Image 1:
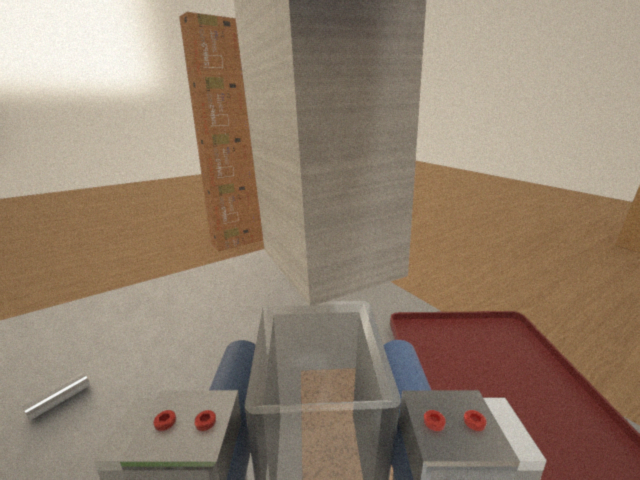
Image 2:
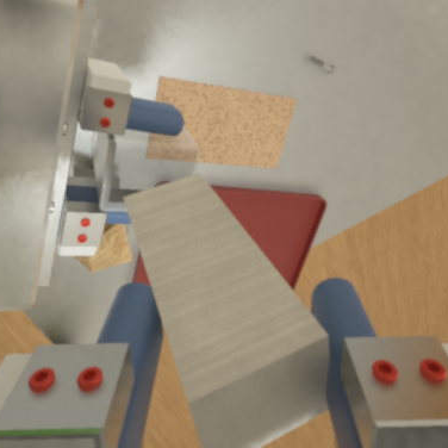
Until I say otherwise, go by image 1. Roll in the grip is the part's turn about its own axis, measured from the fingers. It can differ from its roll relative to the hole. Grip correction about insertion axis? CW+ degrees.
+8°
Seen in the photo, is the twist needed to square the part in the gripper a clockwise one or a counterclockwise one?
It's a clockwise twist.
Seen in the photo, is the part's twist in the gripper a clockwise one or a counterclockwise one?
It's a counterclockwise twist.
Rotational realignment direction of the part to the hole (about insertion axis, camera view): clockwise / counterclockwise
clockwise
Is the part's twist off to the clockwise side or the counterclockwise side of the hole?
counterclockwise
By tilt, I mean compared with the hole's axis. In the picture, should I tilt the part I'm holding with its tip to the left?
Yes
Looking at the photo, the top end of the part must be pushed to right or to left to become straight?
right
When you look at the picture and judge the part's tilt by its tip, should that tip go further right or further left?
The tip should go further left.
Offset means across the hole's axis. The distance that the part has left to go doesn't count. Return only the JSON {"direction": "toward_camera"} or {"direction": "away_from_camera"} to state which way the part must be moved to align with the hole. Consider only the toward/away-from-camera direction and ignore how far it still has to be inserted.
{"direction": "toward_camera"}
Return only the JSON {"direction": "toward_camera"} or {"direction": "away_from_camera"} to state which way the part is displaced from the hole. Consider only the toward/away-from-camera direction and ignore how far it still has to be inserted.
{"direction": "away_from_camera"}
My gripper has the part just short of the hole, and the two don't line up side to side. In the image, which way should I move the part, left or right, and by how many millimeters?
Left, 2.3 mm
